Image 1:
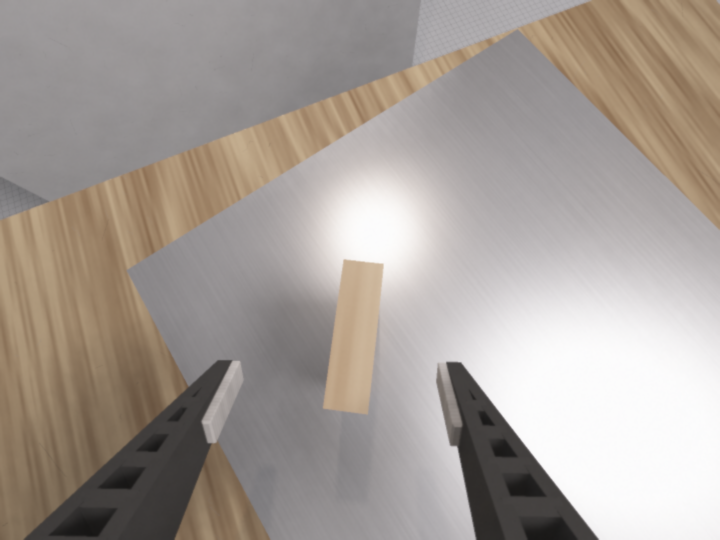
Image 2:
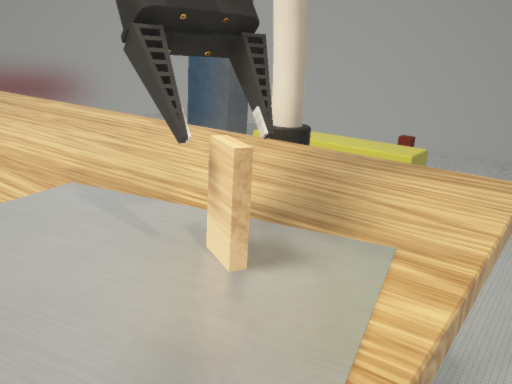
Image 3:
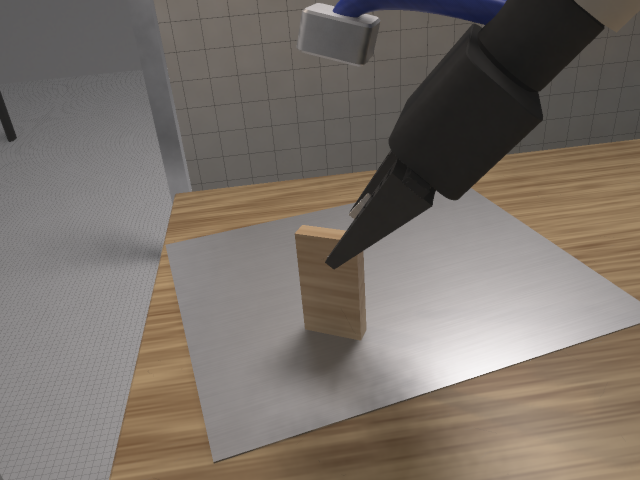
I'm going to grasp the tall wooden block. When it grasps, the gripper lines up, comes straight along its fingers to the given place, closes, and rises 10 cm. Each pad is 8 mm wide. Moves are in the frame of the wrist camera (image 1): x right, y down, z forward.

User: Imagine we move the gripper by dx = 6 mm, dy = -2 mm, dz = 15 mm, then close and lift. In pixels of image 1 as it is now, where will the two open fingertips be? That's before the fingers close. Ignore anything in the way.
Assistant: [273, 353] and [444, 354]

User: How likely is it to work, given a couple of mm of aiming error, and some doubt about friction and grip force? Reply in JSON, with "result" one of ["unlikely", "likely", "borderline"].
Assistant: {"result": "likely"}

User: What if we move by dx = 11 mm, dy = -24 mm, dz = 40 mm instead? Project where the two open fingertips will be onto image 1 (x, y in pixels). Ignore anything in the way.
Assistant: [299, 284] and [443, 285]

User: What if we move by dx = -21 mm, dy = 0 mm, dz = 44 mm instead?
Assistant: [224, 343] and [364, 344]

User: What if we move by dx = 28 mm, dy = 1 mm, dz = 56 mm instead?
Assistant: [344, 339] and [474, 340]

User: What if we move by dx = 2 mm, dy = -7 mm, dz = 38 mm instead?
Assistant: [276, 326] and [422, 327]

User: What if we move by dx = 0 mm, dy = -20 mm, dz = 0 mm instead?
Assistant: [242, 303] and [436, 304]

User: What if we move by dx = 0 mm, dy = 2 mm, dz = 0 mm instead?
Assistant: [242, 378] and [436, 380]

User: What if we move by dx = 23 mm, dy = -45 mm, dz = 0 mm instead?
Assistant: [318, 220] and [514, 219]

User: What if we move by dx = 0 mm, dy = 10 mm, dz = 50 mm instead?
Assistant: [278, 362] and [412, 363]
